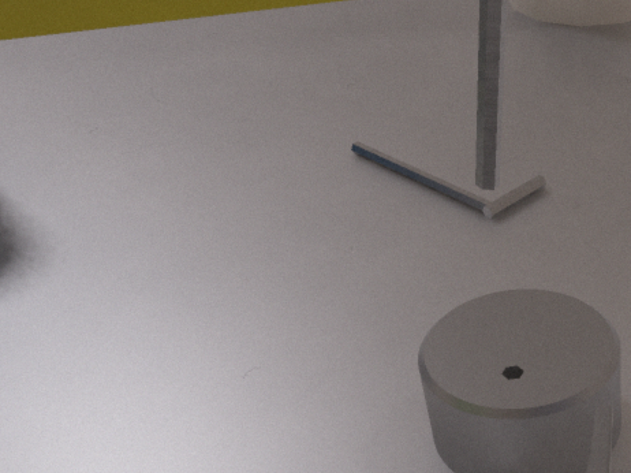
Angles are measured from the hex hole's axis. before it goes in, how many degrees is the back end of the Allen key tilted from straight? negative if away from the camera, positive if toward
-3°
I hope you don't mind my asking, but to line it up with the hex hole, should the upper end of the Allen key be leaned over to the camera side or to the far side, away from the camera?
Camera side
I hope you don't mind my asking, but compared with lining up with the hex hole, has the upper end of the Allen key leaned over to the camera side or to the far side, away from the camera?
Far side
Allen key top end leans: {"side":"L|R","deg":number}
{"side":"R","deg":8}
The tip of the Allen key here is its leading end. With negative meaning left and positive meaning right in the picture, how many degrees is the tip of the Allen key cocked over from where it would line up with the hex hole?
-8°
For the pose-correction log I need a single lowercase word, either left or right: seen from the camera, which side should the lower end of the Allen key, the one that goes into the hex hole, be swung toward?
right
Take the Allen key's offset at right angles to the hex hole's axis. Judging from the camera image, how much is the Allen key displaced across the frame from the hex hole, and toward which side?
0.7 mm toward the left
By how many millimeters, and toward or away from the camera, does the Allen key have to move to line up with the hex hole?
2.8 mm toward the camera.
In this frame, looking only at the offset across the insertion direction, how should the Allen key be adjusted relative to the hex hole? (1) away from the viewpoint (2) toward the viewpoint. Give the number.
2
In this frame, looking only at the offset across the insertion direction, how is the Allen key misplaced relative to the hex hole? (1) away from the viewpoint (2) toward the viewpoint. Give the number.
1
